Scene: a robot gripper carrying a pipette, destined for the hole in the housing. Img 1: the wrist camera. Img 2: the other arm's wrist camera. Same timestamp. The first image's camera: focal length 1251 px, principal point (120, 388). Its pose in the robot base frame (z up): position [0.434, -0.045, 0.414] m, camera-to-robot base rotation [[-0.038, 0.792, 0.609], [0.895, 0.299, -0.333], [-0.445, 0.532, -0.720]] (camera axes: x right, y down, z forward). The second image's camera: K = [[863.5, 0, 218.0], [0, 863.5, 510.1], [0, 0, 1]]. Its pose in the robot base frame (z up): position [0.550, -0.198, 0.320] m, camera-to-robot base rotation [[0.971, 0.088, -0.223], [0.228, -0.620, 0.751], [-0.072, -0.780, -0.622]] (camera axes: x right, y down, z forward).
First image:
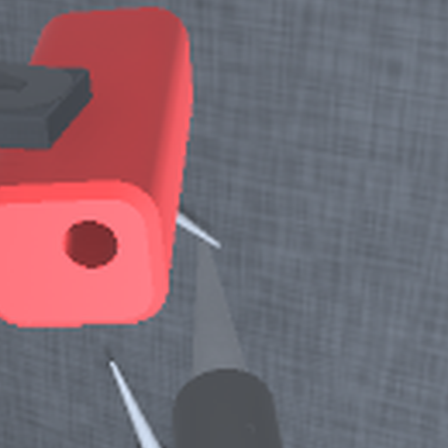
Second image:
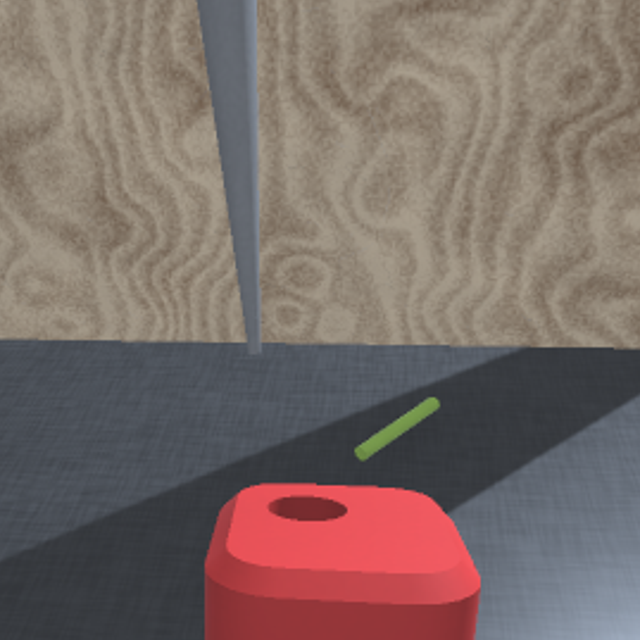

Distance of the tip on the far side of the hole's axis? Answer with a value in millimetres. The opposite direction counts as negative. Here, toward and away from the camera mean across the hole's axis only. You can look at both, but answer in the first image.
-11.8
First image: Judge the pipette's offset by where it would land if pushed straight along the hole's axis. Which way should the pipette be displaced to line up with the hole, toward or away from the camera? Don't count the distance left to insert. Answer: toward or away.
away
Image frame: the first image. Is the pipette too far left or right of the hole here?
right
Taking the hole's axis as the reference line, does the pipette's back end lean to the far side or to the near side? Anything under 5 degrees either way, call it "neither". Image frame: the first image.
near side
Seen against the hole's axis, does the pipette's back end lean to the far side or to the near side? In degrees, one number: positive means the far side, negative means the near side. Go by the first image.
-8
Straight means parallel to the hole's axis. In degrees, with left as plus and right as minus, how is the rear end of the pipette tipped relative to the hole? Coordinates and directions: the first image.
-4°
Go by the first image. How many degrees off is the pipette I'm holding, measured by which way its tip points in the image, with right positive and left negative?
-4°
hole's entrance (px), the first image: (90, 244)
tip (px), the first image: (203, 245)
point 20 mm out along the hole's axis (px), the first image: (73, 314)
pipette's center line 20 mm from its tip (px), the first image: (211, 307)
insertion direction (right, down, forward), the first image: [0.10, -0.60, 0.79]
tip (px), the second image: (254, 353)
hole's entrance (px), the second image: (307, 508)
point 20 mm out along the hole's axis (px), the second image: (315, 326)
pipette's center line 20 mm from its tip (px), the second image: (241, 190)
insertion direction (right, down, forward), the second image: [-0.01, 0.95, 0.32]
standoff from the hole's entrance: 14.2 mm
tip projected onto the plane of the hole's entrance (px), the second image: (251, 460)
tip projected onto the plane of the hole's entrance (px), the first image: (208, 198)
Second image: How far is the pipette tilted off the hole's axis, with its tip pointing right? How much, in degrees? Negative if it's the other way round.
6
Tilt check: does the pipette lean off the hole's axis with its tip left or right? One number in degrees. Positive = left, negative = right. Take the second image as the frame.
-6
